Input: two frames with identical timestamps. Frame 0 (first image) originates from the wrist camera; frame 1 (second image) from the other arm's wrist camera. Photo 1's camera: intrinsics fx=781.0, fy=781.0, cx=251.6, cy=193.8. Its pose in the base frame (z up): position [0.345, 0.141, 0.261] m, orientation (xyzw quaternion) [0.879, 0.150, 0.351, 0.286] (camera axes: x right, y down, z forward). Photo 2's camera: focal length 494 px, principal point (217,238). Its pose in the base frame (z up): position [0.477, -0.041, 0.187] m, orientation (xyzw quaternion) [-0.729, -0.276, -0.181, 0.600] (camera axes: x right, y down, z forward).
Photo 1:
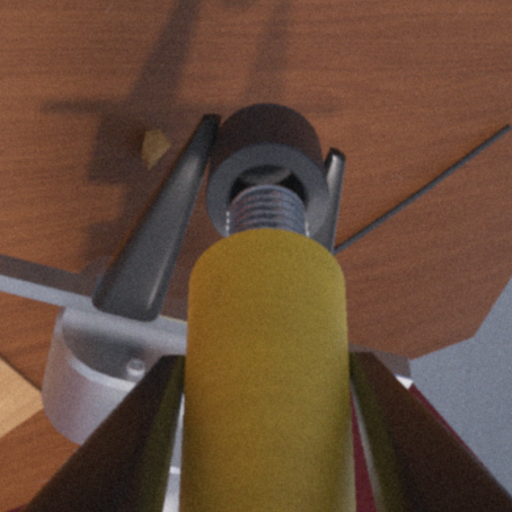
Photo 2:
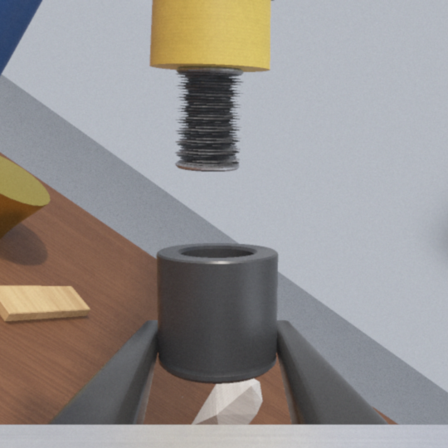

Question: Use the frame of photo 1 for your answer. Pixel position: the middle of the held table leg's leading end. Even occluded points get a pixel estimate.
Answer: (266,214)
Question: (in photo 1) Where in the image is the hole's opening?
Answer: (267,200)
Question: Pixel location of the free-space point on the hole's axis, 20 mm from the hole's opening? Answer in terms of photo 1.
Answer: (268,245)
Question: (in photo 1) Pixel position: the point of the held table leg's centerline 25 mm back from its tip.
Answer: (266,299)
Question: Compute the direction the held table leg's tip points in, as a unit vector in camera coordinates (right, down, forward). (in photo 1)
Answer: [0.02, -0.57, 0.82]
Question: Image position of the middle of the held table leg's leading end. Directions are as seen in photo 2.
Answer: (207,167)
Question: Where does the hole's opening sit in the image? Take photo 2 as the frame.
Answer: (217,251)
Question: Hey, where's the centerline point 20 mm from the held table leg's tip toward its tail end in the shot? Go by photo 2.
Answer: (209,80)
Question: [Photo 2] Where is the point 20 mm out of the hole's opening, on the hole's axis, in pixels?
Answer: (217,164)
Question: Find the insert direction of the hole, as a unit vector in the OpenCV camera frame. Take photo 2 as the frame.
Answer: [0.00, 0.99, 0.13]
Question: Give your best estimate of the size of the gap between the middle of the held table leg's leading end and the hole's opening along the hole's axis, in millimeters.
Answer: 19
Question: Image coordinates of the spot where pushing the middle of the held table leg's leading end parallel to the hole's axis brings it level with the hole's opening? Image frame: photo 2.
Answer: (207,247)
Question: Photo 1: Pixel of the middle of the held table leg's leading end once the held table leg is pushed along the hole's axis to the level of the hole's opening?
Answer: (265,173)
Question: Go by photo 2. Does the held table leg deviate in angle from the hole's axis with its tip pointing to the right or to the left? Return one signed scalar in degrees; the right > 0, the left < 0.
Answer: -1.7
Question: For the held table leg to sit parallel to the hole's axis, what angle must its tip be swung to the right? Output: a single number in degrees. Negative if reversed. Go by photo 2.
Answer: 1.7
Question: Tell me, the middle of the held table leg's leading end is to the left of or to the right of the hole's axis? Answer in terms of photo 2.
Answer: left
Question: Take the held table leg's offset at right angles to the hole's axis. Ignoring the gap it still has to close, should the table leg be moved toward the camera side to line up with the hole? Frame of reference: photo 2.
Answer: Yes
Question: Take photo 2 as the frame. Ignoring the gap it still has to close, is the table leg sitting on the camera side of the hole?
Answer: No
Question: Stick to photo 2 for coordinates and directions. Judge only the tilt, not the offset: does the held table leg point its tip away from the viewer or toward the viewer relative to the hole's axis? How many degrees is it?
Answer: 8.0 degrees away
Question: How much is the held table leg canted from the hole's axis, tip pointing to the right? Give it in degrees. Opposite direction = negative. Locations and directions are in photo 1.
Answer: 0.9
